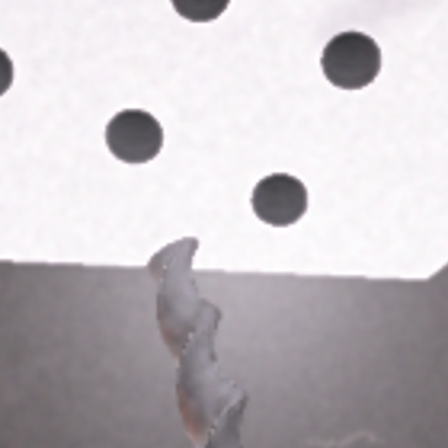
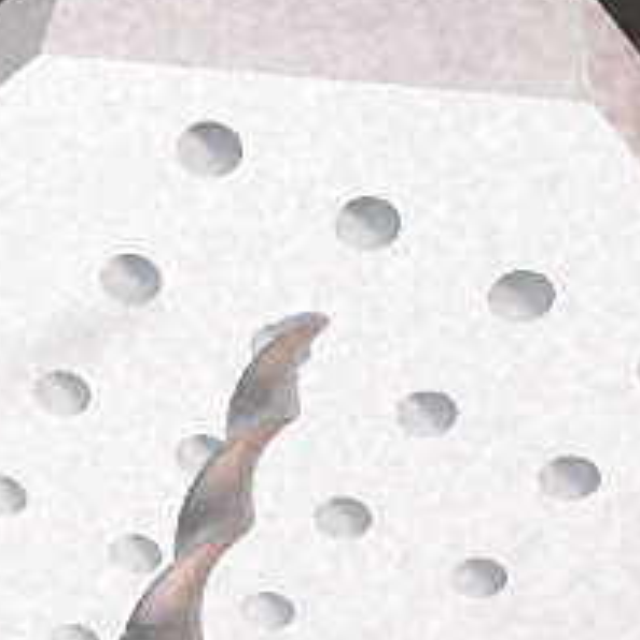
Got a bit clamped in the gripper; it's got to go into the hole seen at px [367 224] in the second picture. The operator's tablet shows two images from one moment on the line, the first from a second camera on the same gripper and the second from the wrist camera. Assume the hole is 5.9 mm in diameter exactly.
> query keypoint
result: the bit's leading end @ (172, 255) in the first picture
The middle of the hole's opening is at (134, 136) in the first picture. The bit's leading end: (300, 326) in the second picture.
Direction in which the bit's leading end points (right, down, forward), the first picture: [-0.12, -0.55, 0.83]
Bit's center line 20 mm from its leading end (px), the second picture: (234, 475)
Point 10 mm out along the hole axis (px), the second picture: (363, 289)
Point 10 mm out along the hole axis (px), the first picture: (125, 176)

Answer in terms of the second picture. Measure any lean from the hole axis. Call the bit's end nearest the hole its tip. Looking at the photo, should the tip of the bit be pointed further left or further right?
It should be pointed further left.

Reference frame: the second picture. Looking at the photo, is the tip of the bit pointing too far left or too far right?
It's pointing too far right.
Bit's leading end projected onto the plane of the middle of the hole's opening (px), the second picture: (314, 190)
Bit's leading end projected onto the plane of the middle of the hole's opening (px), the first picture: (185, 167)

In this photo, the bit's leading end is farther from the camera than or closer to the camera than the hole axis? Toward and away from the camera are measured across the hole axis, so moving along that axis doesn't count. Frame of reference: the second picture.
Closer

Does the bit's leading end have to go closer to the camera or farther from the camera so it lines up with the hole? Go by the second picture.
Farther
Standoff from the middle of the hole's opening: 20.2 mm

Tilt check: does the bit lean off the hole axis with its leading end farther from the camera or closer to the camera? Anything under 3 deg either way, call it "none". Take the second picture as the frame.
none

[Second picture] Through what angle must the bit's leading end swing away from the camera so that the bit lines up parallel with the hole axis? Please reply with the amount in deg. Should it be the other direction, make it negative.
-1

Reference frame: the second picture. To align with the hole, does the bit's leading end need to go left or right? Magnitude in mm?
4.9 mm right

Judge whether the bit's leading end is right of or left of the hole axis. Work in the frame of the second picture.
Left
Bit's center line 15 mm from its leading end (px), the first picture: (194, 335)
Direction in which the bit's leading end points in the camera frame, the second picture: [0.36, -0.66, 0.66]

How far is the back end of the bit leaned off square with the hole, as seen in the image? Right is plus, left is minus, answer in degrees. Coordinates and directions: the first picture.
11°

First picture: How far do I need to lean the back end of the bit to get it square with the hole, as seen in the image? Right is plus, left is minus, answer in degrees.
-11°
